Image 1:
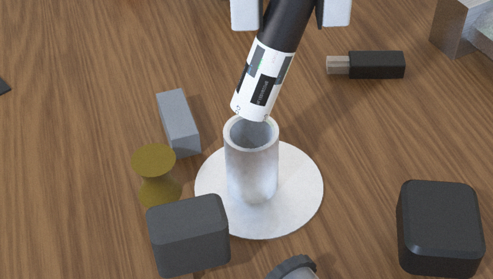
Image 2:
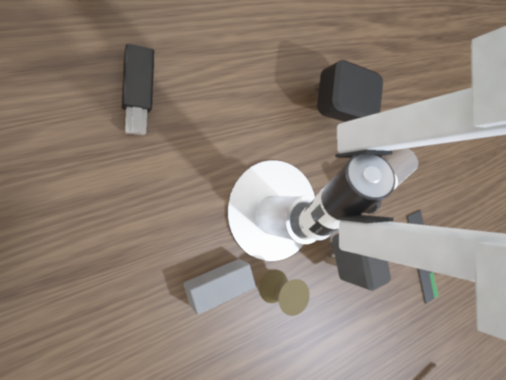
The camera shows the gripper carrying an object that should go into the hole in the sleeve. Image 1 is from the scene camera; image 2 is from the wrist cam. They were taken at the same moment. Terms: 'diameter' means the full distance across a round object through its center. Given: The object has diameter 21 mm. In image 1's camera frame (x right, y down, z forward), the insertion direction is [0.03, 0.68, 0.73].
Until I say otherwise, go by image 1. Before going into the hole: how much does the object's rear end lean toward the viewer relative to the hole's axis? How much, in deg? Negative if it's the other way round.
-17
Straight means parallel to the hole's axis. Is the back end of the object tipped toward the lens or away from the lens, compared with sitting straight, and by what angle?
Away from the lens, 17°
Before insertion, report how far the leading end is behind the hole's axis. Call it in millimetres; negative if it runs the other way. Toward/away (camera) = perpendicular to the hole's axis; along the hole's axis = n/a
2.1
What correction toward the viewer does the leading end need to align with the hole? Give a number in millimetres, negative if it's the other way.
2.1
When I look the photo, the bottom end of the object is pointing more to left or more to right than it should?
left
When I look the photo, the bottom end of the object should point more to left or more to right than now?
right
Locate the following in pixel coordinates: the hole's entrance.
(251, 131)
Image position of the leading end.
(249, 111)
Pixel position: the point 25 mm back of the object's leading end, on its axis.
(265, 69)
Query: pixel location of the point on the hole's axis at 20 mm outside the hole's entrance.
(250, 103)
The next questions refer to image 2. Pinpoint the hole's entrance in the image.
(306, 219)
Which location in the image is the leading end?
(316, 222)
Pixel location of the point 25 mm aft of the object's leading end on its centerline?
(331, 209)
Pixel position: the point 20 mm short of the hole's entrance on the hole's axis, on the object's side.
(326, 222)
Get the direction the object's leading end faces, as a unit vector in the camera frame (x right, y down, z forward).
[-0.13, 0.37, 0.92]
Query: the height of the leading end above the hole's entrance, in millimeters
12.7
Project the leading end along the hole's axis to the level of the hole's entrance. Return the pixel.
(303, 220)
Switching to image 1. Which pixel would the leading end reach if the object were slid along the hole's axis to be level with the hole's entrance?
(249, 128)
